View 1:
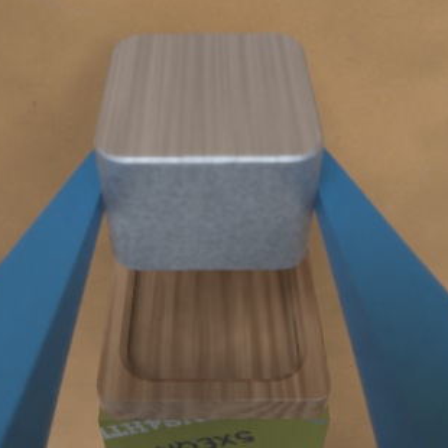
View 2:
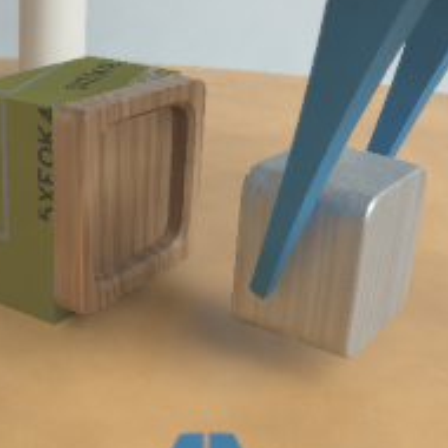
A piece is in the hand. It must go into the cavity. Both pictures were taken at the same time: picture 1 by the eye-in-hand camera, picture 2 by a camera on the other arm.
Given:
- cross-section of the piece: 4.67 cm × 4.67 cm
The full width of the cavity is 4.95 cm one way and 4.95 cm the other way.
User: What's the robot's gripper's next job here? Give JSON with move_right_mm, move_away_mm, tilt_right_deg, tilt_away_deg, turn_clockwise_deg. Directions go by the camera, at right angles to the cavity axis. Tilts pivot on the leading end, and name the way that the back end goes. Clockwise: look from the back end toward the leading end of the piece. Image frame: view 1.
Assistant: {"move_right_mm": 0.7, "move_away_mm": 0.4, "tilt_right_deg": 0, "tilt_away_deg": 0, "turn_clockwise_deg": 0}

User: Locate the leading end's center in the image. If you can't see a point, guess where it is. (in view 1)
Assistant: [209, 196]

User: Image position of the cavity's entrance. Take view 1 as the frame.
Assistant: [212, 296]

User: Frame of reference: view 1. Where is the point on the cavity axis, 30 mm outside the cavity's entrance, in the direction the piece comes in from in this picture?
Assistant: [211, 232]

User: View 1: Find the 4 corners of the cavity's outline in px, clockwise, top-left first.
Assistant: [138, 233], [285, 232], [303, 374], [123, 375]

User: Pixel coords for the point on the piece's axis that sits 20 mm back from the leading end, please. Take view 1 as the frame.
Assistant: [208, 138]

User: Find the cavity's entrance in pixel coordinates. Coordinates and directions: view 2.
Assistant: [146, 192]

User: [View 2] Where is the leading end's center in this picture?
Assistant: [276, 226]

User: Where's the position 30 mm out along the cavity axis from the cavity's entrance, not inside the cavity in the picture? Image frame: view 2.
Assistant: [230, 215]

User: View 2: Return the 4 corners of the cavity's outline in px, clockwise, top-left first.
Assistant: [98, 133], [194, 101], [186, 241], [96, 291]

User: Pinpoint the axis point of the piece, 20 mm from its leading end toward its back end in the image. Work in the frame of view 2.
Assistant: [339, 245]

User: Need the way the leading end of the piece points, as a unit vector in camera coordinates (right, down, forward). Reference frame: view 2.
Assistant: [-0.84, -0.33, 0.43]

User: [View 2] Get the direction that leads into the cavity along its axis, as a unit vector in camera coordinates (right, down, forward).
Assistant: [-0.84, -0.33, 0.43]

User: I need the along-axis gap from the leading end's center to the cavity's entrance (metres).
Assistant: 0.0449

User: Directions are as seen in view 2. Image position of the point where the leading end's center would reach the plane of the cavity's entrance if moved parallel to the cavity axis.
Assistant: [148, 190]

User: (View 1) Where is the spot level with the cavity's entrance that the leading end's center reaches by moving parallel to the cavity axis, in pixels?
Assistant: [210, 298]
